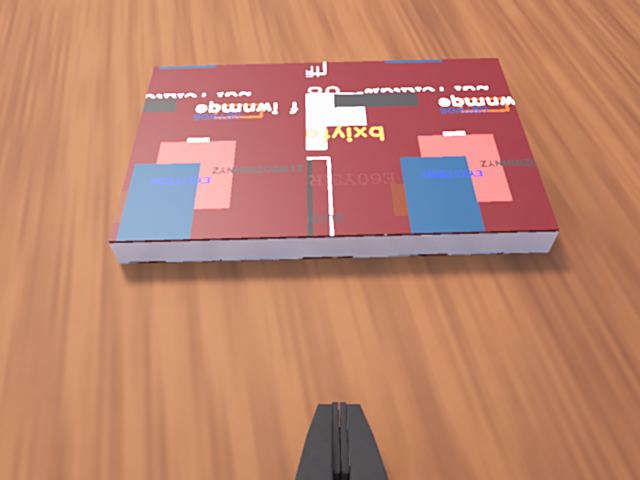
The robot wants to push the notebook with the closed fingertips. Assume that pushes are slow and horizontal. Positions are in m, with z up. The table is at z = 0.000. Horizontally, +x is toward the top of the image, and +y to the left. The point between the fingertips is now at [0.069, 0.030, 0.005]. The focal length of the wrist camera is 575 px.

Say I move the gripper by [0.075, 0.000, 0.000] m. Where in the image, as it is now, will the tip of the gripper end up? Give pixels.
[334, 190]

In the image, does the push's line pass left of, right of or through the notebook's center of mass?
Through it

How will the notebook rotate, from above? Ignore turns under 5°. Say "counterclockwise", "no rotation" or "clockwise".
no rotation
